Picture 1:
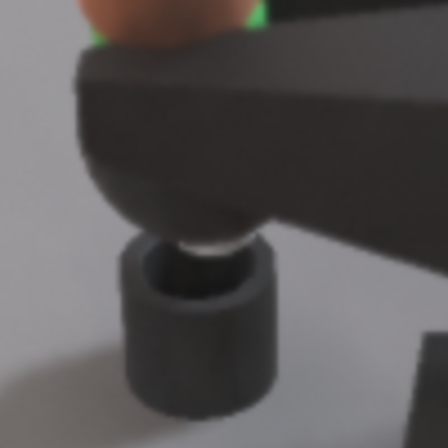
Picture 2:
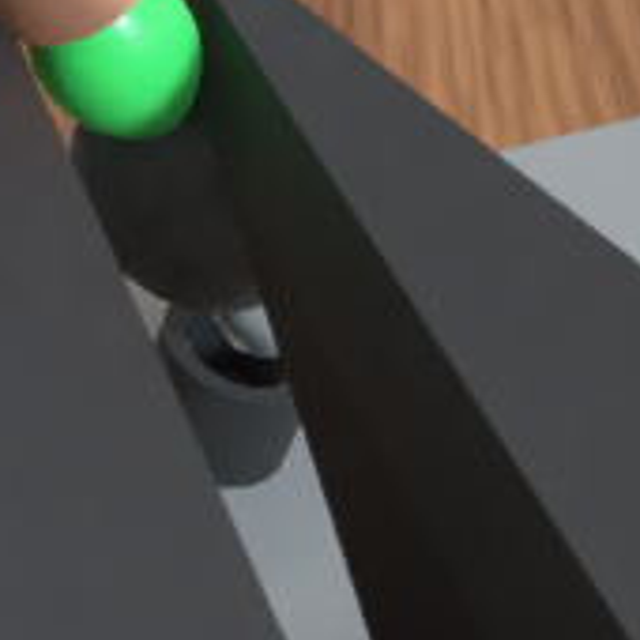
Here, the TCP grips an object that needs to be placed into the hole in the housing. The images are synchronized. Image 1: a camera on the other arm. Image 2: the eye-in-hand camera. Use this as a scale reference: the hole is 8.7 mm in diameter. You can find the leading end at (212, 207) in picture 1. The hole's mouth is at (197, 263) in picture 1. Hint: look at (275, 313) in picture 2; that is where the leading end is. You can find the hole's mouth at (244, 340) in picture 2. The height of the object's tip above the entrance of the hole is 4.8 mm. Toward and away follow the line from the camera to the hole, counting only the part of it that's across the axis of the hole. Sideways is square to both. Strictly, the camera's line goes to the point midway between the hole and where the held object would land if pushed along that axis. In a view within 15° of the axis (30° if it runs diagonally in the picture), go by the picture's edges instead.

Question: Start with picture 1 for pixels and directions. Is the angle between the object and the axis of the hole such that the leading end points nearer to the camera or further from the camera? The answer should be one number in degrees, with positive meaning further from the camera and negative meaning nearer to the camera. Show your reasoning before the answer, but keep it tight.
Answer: If it were straight, the object would be seen about 54° from end-on
It's seen about 20° from end-on
Its upper end leans 54 - 20 = 34° nearer to the camera, so its leading end points further from the camera
Answer: 34

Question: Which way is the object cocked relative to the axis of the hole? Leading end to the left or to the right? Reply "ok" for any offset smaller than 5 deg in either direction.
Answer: ok
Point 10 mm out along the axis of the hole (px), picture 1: (193, 157)
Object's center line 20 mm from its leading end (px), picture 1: (193, 106)
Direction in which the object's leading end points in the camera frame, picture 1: [-0.07, 0.29, 0.95]
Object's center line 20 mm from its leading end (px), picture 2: (182, 160)
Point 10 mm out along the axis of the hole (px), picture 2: (280, 255)
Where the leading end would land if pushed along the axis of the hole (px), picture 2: (258, 353)
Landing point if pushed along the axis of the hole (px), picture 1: (214, 257)

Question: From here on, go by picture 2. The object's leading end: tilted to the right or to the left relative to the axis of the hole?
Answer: Right
